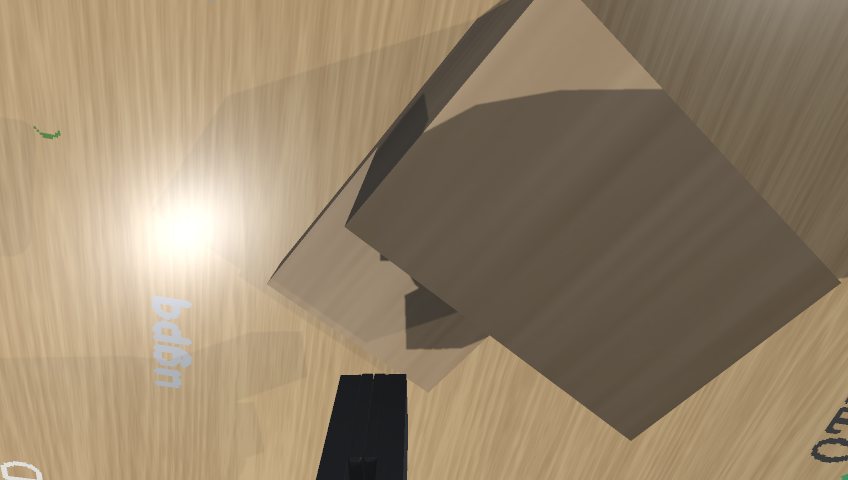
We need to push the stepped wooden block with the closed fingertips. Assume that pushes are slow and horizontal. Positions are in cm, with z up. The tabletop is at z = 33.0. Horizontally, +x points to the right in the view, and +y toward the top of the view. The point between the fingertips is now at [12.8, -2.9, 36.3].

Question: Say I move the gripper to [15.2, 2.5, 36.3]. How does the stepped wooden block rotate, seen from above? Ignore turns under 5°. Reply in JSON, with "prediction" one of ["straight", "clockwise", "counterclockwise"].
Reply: {"prediction": "clockwise"}

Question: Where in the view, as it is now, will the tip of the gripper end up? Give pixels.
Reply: [499, 151]

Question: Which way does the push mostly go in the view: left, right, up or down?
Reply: up

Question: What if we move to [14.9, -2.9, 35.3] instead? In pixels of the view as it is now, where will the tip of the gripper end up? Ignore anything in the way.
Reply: [469, 372]

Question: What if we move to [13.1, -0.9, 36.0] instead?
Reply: [385, 315]

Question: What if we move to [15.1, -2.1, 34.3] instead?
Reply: [474, 317]

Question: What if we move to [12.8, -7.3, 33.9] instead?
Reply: [388, 462]

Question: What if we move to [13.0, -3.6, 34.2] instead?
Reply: [391, 367]

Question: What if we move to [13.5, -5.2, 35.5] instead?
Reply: [410, 451]
